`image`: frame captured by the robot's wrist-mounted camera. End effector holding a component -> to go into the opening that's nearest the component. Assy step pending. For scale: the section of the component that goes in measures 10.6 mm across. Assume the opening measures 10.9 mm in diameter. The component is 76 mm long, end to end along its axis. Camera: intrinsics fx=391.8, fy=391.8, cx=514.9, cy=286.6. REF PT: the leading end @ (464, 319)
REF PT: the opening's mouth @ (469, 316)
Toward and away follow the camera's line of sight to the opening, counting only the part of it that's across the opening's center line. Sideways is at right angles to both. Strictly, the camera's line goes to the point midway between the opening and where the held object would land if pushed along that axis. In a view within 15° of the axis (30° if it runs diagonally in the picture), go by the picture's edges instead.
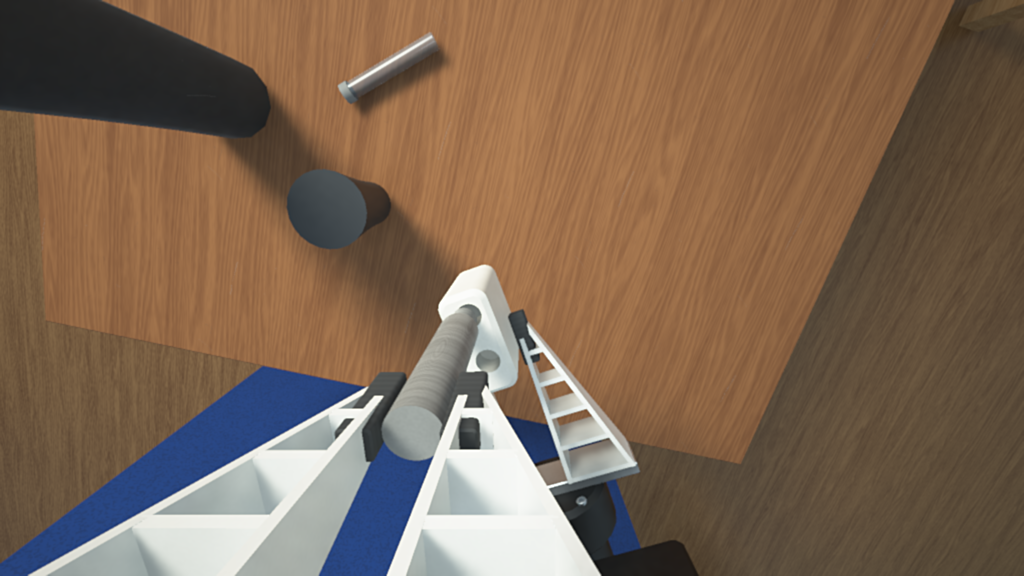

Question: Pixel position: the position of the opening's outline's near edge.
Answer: (473, 304)
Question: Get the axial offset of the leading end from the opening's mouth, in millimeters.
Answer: 0.2
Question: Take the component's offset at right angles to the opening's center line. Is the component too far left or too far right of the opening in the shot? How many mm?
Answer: Left, 1.2 mm
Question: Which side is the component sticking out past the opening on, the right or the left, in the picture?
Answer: left
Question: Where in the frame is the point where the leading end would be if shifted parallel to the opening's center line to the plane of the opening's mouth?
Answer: (464, 319)
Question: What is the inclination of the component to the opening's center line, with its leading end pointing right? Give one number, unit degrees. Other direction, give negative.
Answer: 0
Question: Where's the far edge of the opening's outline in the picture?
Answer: (464, 327)
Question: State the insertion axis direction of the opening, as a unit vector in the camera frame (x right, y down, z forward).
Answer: [0.03, -0.27, 0.96]
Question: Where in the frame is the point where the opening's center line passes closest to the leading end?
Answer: (468, 316)
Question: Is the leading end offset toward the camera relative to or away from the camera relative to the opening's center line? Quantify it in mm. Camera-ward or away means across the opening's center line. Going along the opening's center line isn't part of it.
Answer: 2.0 mm away
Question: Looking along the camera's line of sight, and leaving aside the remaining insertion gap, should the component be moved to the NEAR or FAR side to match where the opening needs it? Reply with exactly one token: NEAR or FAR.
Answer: NEAR
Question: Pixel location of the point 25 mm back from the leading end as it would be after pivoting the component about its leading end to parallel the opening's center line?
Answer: (454, 343)
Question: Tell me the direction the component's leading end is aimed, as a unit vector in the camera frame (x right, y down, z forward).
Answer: [0.03, -0.27, 0.96]
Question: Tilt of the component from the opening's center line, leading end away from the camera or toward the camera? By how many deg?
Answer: 0 deg
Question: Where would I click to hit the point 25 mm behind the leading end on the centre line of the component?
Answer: (453, 343)
